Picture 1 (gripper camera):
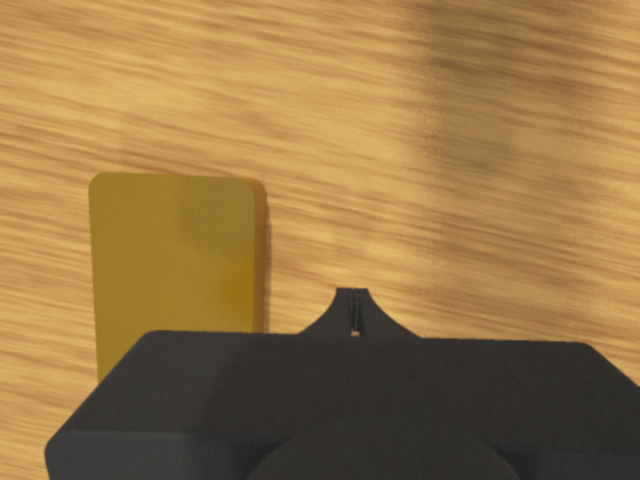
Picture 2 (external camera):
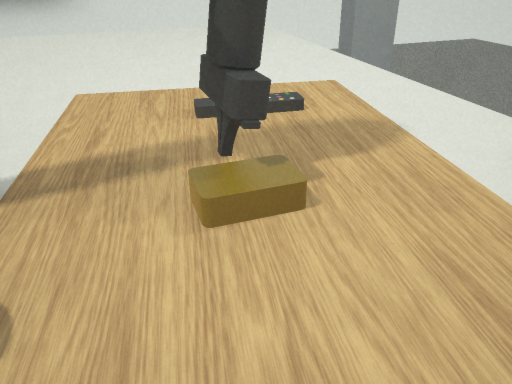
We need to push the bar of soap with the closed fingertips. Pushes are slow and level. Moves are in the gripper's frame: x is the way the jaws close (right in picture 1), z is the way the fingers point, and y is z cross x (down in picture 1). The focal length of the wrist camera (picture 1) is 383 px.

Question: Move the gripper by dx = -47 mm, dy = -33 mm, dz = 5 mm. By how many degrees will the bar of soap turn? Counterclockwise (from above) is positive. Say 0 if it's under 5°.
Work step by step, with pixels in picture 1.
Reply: The push goes from (351, 300) to (229, 213).
In picture 1, it goes mostly left.
The center of mass is at (186, 290). Projected to the push's height, it's at (181, 294).
The push's line passes above the center of mass.
Pushing left, above the center of mass, turns it counterclockwise.
Answer: 19

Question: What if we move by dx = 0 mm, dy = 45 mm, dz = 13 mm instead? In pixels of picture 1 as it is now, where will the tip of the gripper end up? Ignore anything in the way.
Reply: (345, 377)

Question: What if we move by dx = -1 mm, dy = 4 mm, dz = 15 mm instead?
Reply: (347, 294)
